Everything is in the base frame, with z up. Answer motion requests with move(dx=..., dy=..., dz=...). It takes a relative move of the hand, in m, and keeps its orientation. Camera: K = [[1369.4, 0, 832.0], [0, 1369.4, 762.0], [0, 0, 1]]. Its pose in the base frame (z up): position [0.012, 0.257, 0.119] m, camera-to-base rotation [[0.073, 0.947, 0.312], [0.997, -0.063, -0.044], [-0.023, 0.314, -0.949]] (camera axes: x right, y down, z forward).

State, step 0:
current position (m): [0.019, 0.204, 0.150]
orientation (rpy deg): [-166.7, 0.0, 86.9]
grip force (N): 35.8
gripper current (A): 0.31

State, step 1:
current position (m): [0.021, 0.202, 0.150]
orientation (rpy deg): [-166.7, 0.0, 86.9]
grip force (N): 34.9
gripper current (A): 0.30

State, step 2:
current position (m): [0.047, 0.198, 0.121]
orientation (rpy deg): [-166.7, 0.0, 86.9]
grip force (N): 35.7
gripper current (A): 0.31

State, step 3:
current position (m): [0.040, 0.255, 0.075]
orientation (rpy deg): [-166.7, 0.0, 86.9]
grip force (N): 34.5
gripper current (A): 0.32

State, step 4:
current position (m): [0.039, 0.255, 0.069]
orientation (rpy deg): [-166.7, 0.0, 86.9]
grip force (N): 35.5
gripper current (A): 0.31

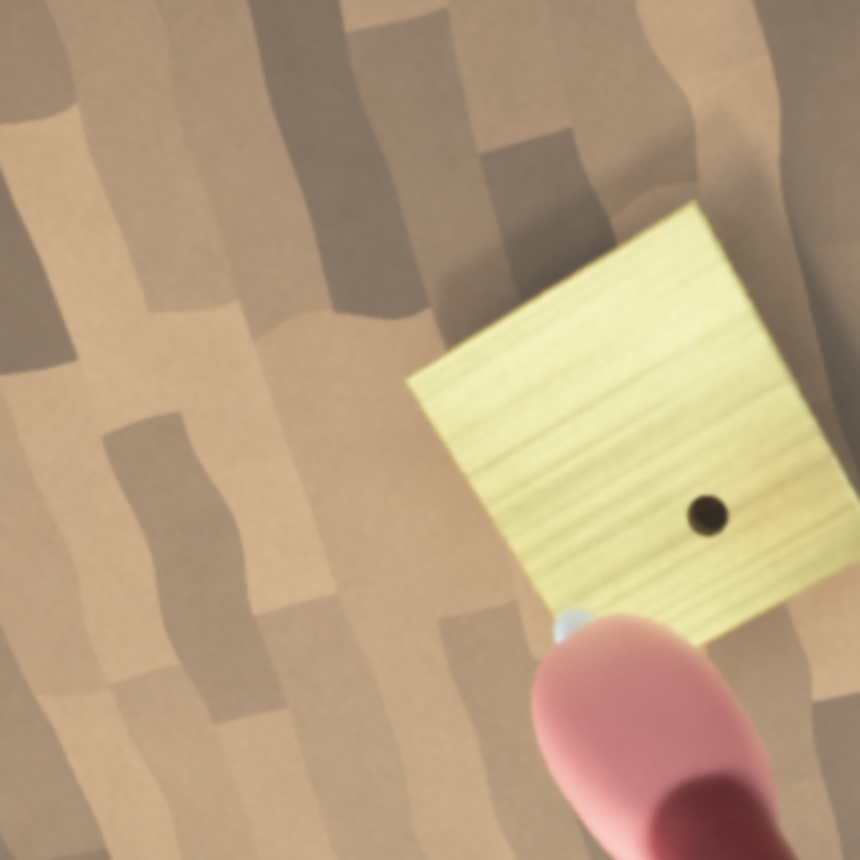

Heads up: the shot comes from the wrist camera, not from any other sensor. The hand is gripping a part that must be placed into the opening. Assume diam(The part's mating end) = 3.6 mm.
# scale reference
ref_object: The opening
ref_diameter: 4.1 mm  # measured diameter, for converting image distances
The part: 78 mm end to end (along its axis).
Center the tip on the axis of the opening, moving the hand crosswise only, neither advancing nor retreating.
move(dx=-0.004, dy=0.008, dz=0.000)
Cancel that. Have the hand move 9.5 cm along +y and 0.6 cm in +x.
move(dx=0.006, dy=0.095, dz=0.000)
